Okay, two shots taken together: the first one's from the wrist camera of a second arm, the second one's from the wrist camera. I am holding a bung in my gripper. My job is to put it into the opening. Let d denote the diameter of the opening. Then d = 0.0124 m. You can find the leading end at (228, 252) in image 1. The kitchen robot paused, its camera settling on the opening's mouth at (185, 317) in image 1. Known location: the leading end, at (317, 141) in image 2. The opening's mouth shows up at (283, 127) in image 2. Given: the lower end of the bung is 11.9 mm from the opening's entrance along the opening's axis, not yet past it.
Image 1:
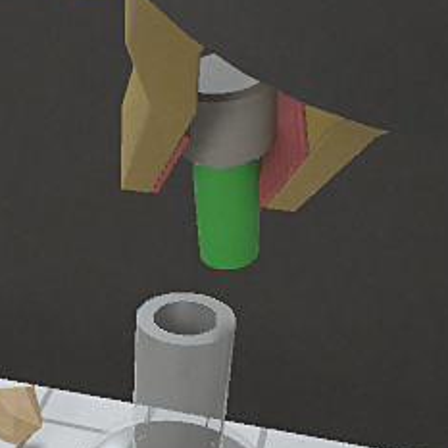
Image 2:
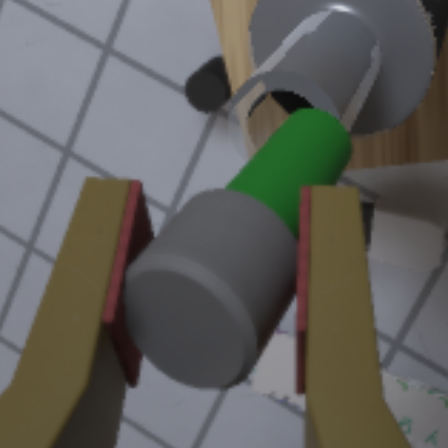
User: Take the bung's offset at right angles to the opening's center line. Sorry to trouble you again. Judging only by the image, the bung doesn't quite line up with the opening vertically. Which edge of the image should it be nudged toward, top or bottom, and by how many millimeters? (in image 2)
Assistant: Bottom, 3.7 mm
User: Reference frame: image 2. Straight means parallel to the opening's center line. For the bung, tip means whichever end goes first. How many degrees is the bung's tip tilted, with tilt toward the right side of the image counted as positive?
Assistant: 8°
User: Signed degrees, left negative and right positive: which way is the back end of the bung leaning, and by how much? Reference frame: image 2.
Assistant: -8°
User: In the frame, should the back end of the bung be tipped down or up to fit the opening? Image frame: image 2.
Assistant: up
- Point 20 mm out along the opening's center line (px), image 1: (192, 227)
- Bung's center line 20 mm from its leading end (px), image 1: (226, 162)
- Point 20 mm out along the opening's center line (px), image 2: (243, 185)
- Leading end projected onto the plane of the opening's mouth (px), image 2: (335, 110)
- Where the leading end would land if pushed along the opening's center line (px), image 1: (223, 304)
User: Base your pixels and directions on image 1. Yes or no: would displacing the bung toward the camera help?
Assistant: Yes
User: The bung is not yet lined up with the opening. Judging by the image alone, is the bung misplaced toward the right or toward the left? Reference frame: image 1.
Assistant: Toward the right
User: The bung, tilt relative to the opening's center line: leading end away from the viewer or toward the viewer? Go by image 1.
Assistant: Away
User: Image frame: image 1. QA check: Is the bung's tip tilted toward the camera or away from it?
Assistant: The tip is tilted 10° away from the camera.
